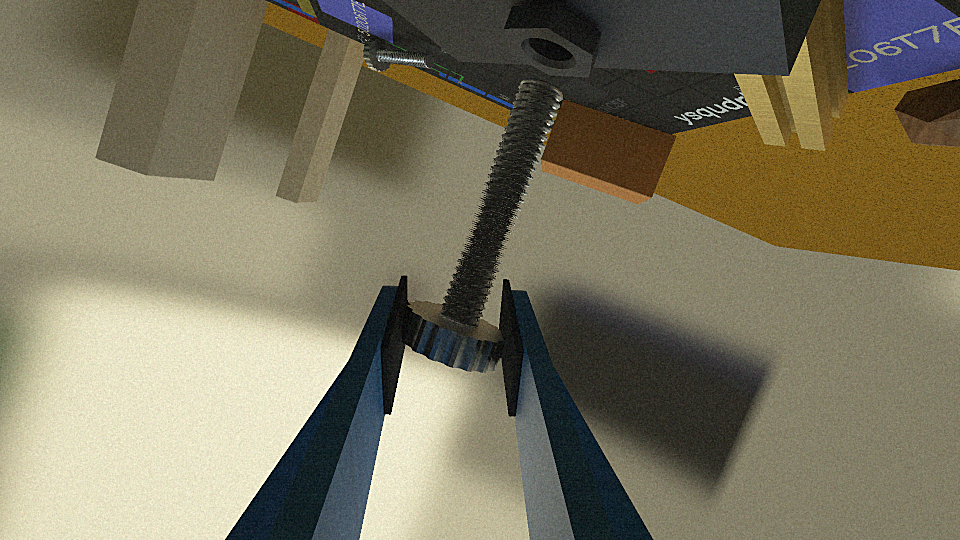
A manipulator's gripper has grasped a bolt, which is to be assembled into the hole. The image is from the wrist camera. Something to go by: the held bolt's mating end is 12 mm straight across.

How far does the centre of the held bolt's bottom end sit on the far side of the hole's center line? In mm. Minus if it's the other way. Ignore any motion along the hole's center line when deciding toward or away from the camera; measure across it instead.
-3.7

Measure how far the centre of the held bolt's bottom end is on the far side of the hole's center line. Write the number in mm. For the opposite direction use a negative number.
-3.7

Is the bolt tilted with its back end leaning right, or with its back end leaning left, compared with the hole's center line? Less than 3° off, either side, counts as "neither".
neither

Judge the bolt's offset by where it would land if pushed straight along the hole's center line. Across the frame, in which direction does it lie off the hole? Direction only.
right

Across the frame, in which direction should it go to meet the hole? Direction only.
left

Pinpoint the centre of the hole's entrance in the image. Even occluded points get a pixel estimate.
[548, 54]

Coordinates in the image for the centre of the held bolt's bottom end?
[542, 88]

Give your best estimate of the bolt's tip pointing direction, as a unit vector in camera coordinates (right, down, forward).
[0.34, -0.94, -0.09]

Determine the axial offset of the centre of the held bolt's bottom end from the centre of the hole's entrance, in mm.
9.9

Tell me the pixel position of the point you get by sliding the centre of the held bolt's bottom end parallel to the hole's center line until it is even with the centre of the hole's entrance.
[556, 50]
